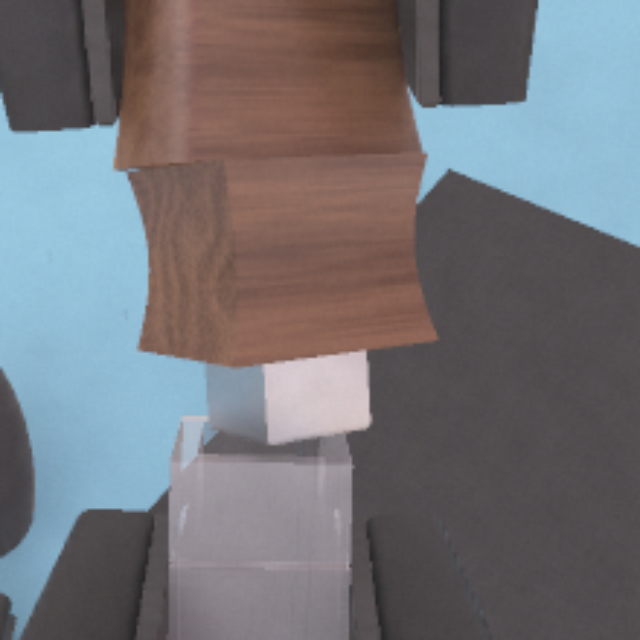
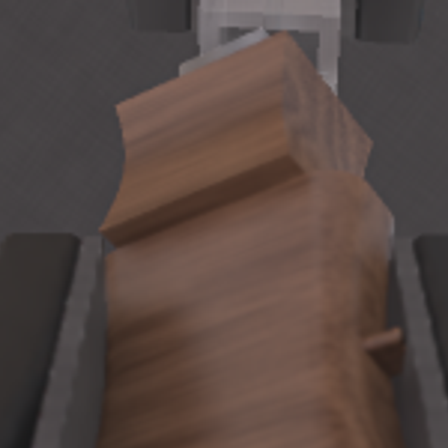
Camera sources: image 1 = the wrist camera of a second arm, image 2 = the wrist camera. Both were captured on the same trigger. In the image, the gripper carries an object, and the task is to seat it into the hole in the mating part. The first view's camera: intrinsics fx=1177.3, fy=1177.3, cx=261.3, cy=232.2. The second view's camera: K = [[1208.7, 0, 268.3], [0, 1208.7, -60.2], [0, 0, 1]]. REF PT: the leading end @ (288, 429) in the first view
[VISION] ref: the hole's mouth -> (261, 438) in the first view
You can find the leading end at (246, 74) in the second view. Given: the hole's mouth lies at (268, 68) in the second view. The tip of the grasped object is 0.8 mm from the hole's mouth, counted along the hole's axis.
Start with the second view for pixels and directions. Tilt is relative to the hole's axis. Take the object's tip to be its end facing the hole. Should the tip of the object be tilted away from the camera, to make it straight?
Yes

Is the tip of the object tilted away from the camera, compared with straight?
No

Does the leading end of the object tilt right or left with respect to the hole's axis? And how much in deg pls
5 deg left

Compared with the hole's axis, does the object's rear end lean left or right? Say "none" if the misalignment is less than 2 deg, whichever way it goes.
right

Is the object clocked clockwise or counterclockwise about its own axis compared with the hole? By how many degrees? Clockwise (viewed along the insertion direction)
31 deg counterclockwise

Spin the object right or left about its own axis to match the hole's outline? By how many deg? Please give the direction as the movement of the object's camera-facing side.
31 deg right

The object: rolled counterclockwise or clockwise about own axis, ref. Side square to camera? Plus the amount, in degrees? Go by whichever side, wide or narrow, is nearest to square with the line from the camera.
31 deg counterclockwise

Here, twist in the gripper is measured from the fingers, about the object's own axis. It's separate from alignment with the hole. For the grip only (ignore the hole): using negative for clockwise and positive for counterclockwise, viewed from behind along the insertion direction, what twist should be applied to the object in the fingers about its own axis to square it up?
-31°
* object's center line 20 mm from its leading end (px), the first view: (275, 212)
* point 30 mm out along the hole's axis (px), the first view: (267, 109)
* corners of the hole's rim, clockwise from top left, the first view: (204, 421), (319, 423), (325, 456), (197, 454)
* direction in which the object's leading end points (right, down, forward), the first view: [0.06, 1.00, 0.02]
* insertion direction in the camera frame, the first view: [-0.02, 1.00, 0.09]
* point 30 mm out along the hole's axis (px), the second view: (246, 273)
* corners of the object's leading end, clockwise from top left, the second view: (183, 62), (262, 27), (308, 86), (231, 119)
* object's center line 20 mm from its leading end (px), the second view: (244, 213)
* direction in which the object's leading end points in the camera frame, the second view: [-0.01, -0.60, 0.80]
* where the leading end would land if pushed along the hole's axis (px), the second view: (246, 70)
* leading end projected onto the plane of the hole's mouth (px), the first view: (288, 437)

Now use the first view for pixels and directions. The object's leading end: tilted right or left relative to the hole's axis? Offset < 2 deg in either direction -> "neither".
right

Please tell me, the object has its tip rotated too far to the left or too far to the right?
Too far to the right.
